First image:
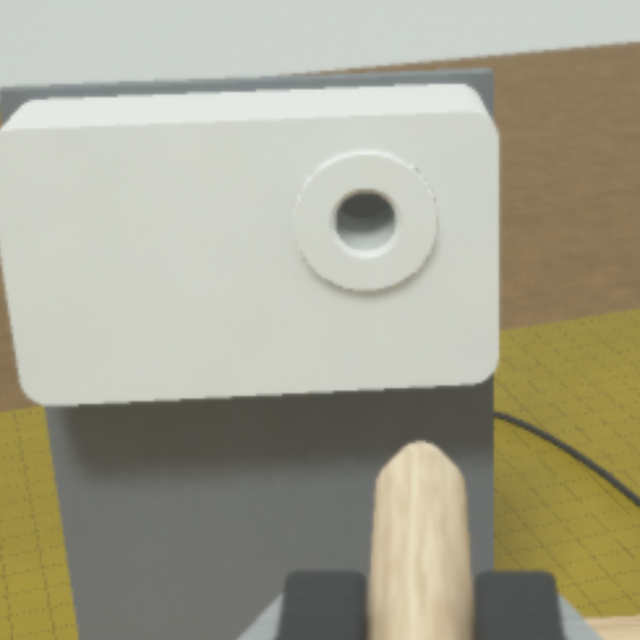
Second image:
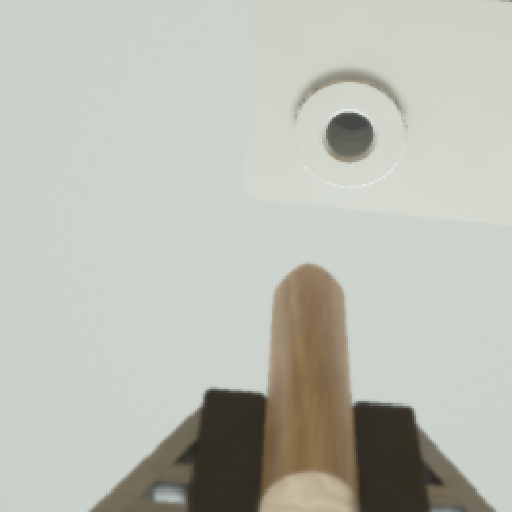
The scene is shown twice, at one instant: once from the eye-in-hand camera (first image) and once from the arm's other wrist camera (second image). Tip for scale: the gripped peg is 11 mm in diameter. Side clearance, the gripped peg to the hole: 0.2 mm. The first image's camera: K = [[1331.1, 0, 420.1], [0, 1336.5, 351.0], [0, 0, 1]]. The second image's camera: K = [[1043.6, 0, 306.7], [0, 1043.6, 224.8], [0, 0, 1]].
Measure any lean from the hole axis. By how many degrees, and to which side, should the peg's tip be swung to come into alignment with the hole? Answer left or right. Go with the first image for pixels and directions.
4 degrees, left
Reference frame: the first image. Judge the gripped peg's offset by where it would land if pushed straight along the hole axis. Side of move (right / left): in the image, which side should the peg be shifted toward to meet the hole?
Left
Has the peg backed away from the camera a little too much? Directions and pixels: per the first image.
Yes
